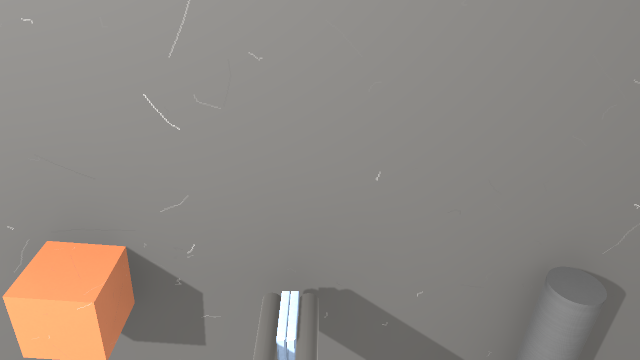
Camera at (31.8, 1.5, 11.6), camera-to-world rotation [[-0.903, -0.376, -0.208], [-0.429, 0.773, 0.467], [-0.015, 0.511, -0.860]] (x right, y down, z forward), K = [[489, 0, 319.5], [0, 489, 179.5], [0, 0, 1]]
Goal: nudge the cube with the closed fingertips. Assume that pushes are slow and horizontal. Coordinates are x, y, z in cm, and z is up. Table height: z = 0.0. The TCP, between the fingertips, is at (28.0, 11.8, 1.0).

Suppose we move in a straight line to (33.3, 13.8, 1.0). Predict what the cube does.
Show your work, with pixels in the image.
The push goes from (291, 309) to (100, 297).
In the image, it goes mostly left.
The center of mass is at (76, 300). Projected to the push's height, it's at (78, 296).
The push's line passes through the center of mass.
Pushing left, through the center of mass, slides it with almost no turn.
Answer: It slides along with almost no turn.
